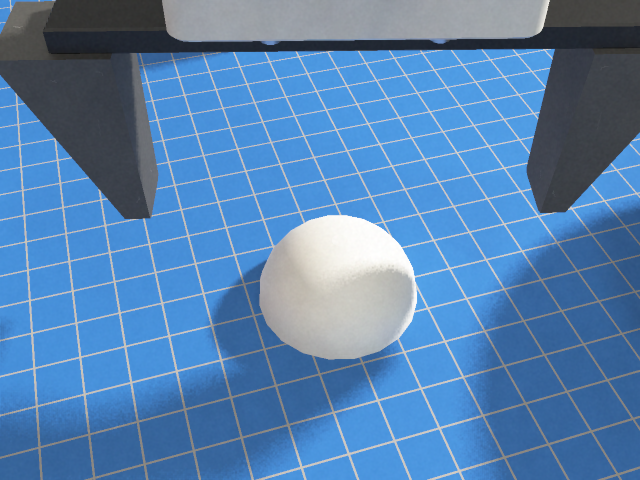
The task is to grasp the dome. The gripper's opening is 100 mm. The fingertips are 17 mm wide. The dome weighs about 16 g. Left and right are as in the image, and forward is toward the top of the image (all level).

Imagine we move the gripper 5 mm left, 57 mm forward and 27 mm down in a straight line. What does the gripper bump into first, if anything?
Nothing
